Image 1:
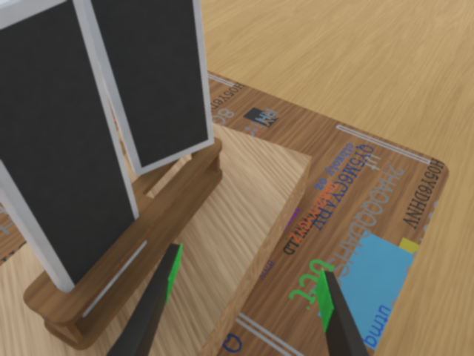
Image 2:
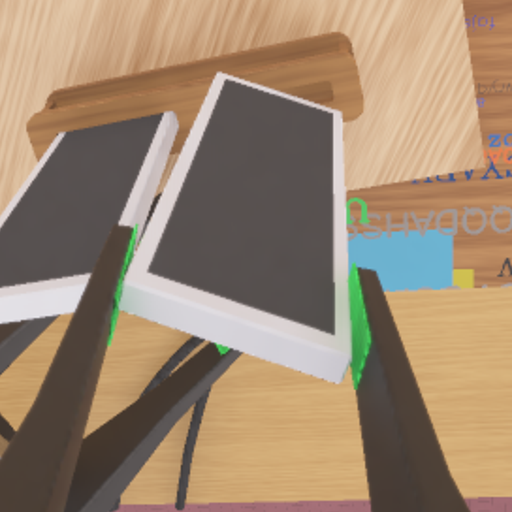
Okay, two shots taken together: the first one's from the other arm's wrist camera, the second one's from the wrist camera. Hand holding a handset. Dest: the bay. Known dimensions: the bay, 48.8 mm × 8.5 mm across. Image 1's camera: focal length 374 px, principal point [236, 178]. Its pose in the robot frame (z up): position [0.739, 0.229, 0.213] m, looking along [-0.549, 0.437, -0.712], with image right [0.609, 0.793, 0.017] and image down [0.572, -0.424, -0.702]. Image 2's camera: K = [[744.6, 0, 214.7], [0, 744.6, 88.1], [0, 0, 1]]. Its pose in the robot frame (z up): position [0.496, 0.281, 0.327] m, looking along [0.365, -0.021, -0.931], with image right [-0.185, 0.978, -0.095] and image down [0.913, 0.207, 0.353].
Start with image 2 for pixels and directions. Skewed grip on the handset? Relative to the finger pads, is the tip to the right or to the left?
Right
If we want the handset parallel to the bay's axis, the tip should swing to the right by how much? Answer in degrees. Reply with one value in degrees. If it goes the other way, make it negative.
-3
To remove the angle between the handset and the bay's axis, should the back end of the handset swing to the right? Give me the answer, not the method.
Yes
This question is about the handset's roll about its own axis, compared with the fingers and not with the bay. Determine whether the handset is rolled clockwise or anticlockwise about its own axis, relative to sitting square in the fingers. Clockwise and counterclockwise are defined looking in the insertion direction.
Clockwise
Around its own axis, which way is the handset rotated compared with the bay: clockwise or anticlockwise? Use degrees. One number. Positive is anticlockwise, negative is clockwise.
-30
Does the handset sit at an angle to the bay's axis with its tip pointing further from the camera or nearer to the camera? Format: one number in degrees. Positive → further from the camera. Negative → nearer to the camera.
1
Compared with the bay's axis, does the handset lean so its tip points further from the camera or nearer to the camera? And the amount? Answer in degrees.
Further, 1°
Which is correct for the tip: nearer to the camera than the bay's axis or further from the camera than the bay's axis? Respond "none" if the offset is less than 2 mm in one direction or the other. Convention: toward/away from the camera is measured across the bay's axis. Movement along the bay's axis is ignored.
Nearer
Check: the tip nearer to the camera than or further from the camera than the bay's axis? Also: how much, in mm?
Nearer, 3.1 mm
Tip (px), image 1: [174, 156]
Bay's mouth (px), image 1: [174, 167]
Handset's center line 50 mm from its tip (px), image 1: [158, 77]
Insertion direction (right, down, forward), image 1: [-0.02, 0.70, 0.71]
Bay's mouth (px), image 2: [268, 103]
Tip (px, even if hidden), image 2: [276, 100]
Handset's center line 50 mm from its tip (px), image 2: [265, 157]
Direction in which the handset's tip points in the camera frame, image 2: [0.14, -0.33, 0.93]
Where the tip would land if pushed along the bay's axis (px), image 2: [276, 95]
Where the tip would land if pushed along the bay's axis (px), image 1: [175, 162]
